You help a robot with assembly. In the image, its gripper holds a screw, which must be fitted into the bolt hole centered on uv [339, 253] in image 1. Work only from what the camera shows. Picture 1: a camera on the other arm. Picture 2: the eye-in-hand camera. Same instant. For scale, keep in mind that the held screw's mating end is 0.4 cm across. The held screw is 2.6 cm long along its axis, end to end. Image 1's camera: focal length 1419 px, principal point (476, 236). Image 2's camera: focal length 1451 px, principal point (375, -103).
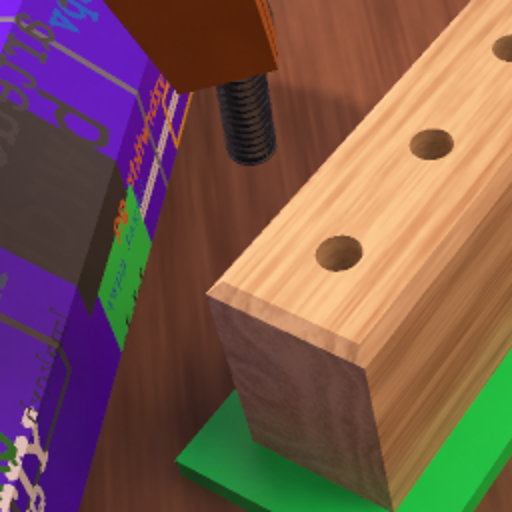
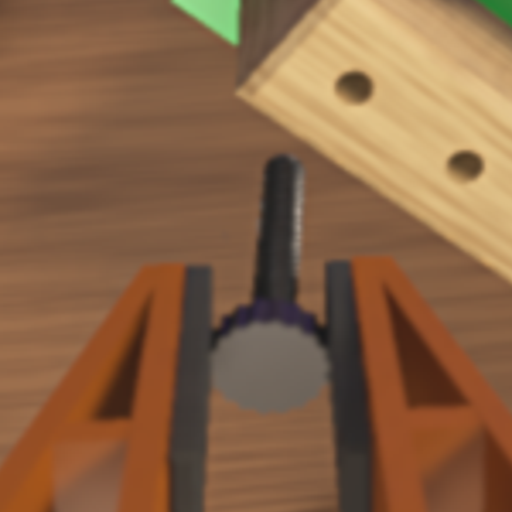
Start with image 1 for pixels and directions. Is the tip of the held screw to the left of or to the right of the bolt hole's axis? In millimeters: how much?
5.3 mm left
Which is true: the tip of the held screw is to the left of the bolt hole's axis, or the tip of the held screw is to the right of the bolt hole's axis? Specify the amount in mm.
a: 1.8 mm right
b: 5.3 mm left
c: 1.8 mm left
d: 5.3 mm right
b
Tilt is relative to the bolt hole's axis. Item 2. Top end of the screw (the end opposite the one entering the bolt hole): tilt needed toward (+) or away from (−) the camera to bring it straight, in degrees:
-4°
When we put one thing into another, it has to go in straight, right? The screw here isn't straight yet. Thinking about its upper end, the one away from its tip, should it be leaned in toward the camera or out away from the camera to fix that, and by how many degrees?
Out away from the camera, 4 degrees.
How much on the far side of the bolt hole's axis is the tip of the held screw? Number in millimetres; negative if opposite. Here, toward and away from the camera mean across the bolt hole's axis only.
-7.6
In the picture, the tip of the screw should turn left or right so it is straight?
right
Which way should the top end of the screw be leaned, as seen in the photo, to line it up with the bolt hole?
Left
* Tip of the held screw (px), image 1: (251, 148)
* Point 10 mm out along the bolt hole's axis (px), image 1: (324, 180)
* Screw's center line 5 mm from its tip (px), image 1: (245, 104)
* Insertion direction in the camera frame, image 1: [0.06, 0.66, 0.75]
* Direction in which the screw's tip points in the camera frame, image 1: [-0.02, 0.62, 0.78]
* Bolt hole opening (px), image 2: (354, 88)
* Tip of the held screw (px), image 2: (284, 169)
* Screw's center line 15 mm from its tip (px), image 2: (275, 277)
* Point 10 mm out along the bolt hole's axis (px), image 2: (360, 136)
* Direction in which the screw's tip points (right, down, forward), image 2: [-0.01, -0.44, 0.90]
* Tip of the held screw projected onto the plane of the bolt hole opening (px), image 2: (280, 53)
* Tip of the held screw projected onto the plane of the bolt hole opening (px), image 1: (296, 326)
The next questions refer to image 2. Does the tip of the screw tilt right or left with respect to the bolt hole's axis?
Right
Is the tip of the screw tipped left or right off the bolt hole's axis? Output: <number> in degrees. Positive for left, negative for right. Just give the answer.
-4
